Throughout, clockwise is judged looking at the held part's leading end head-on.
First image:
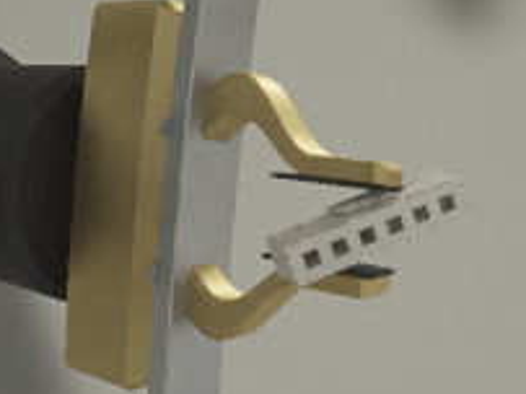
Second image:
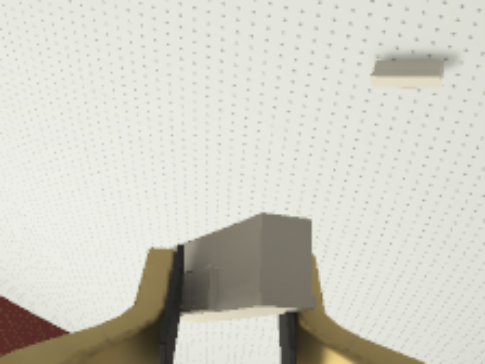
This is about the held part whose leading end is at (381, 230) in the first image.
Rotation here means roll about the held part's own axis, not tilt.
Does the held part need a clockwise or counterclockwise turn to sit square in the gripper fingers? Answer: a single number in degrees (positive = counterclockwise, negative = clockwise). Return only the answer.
-26
